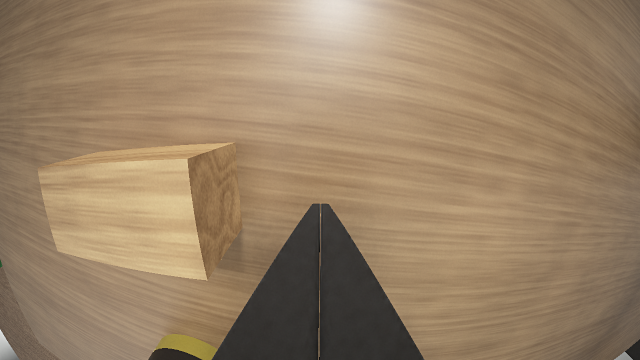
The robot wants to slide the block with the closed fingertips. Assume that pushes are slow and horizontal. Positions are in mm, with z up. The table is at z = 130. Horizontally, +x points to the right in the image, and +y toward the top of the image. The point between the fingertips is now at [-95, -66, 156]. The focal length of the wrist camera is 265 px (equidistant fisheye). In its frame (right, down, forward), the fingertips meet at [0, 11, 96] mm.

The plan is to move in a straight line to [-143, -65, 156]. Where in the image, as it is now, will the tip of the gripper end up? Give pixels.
[197, 206]

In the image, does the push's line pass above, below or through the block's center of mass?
Through it

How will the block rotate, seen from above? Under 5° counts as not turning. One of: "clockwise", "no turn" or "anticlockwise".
no turn
